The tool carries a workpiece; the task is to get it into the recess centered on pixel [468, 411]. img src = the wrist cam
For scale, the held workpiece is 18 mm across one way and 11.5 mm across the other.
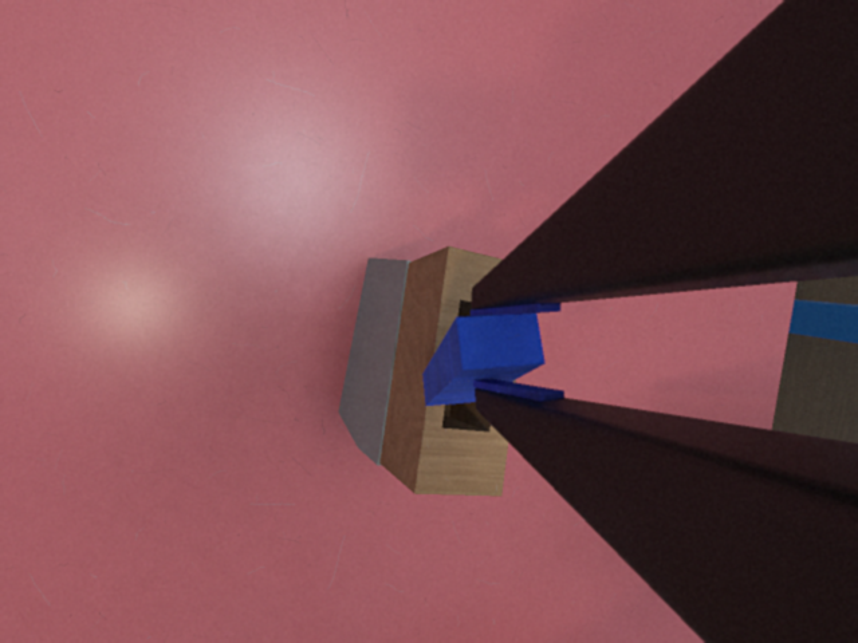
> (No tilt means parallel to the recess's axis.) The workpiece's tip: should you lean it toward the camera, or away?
toward
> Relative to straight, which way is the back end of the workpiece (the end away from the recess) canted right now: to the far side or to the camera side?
Camera side
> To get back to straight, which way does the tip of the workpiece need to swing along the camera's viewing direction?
Toward the camera
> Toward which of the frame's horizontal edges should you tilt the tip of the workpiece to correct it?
Toward the top edge
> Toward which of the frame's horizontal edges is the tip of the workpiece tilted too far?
Toward the bottom edge
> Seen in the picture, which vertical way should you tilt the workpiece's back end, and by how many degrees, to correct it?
Down, 9°
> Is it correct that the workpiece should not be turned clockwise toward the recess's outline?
No
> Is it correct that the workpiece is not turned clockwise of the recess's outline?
Yes
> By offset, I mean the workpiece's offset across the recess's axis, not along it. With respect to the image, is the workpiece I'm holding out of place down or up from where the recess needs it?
up
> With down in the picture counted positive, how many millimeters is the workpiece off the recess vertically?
-6.3 mm
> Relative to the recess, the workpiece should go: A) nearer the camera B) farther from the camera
B
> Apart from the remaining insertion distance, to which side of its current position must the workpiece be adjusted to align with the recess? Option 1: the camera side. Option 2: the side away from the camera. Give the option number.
2
